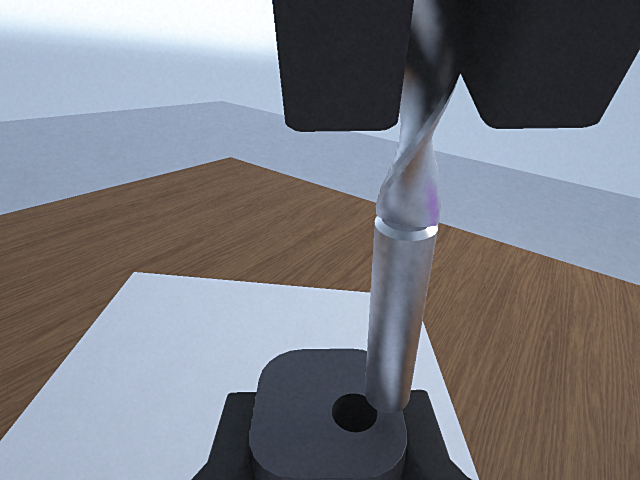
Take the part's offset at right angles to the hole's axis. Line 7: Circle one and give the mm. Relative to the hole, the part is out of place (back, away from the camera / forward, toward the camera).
Back, away from the camera, 1.2 mm

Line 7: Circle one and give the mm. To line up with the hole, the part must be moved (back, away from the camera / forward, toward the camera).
Forward, toward the camera, 1.2 mm

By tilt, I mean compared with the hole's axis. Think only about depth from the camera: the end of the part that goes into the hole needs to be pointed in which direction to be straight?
Toward the camera

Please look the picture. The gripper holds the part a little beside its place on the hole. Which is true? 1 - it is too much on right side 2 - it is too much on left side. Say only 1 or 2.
1

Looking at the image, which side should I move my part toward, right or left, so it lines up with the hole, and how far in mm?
Left, 5.6 mm
